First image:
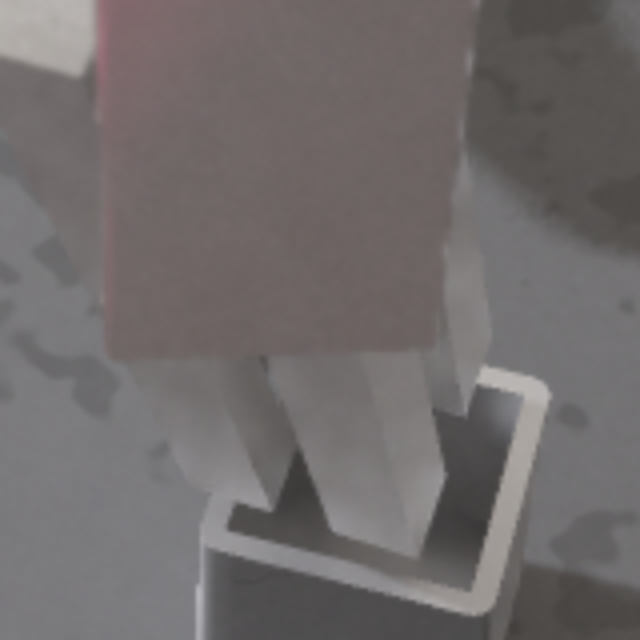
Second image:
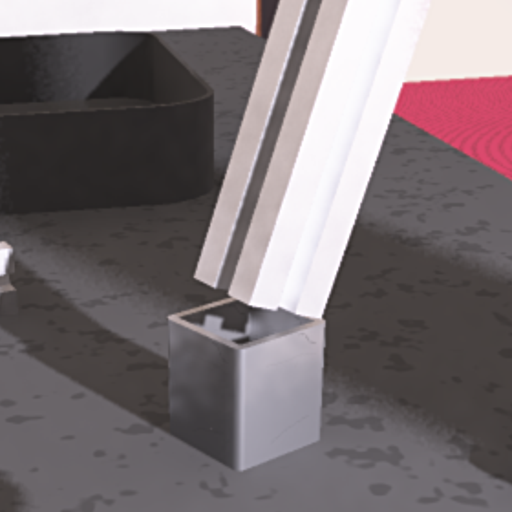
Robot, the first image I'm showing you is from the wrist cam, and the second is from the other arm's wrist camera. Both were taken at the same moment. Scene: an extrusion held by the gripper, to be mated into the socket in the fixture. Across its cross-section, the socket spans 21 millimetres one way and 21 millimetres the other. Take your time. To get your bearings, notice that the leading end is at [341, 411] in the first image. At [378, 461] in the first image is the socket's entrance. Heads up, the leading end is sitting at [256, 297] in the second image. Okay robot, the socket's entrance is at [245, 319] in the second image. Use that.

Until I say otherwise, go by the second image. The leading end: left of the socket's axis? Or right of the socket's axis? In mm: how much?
right, 2.3 mm
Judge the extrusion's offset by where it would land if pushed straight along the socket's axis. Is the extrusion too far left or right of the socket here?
right
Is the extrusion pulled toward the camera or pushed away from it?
pulled
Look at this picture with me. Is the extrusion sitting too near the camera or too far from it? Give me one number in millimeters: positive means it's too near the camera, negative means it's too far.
+2.6 mm
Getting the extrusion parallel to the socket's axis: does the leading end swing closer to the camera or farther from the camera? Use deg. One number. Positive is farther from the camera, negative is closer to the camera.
12
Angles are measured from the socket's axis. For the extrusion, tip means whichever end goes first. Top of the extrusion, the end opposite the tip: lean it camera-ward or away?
Camera-ward
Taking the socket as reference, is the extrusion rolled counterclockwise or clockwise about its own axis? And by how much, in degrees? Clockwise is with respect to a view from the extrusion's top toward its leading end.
clockwise, 5°
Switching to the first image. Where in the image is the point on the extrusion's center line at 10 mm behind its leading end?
[330, 374]
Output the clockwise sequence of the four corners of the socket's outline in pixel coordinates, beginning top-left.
[291, 339], [525, 395], [471, 592], [224, 530]
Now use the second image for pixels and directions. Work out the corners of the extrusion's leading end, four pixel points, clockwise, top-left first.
[193, 277], [263, 291], [320, 318], [249, 305]
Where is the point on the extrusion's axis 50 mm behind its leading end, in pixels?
[334, 60]
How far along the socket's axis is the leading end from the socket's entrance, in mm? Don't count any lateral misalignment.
5.8 mm
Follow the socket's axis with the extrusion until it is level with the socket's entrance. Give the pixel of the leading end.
[256, 323]
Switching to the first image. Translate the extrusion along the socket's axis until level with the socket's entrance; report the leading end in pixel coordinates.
[338, 451]
